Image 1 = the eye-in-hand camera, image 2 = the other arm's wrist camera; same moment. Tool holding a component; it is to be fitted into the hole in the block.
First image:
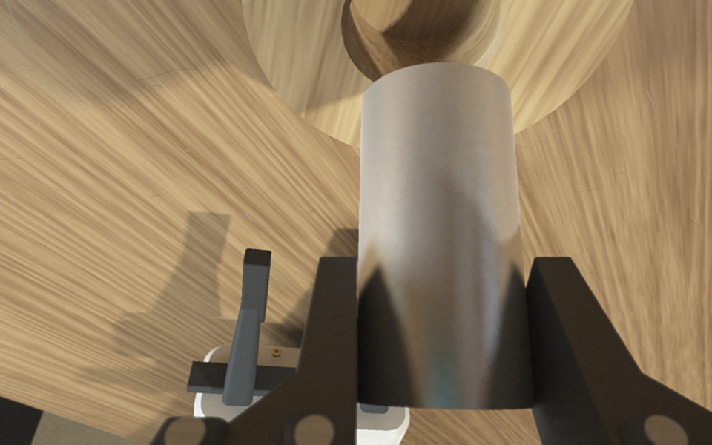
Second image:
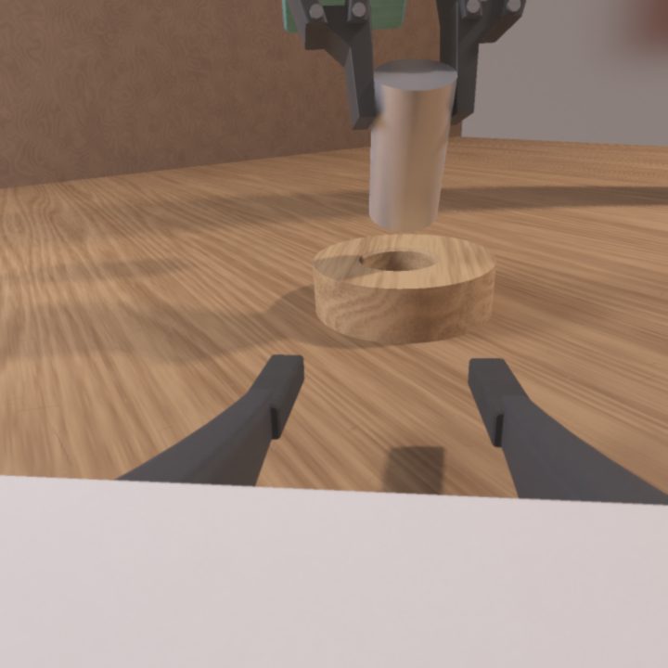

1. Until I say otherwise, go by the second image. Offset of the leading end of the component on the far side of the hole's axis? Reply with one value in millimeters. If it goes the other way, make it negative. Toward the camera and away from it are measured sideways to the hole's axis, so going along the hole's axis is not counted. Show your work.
The second image: tip at x=402, y=211, hole at x=398, y=258
The first image: tip at x=434, y=104, hole at x=424, y=26
Let g be the gap along the axis, d the offset away from the second image's camera, and s the offset to the right in the second image
s ≈ 1.7 mm
In the second image it looks 21.0 mm out along the axis: 0.96 g + 0.29 d = 21.0
In the first image it looks 15.8 mm out along the axis: 0.52 g - 0.78 d + 0.35 s = 15.8
Solving: g = 23.1 mm, d = -4.1 mm
Answer: -4.1
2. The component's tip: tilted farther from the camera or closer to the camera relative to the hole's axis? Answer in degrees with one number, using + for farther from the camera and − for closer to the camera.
21
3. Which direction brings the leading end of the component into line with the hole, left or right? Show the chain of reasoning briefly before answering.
Tip at x=402, y=211, hole at x=398, y=258
Gap along the axis ≈ 23.2 mm
Pushed straight in, it lands at x=402, y=260
Its miss has a component of 3.7 px right
Scale that way ≈ 2.1 px/mm
Offset = 3.7 / 2.1 = 1.8 mm
Answer: left
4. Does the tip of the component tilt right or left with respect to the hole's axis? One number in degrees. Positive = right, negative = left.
-4
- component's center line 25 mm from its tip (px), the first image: x=437, y=218
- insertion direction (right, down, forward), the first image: [0.01, -0.78, 0.62]
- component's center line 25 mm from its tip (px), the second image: x=407, y=160
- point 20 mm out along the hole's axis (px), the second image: x=398, y=217
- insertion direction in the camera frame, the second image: [0.05, 0.90, 0.43]
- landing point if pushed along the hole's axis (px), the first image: x=426, y=42
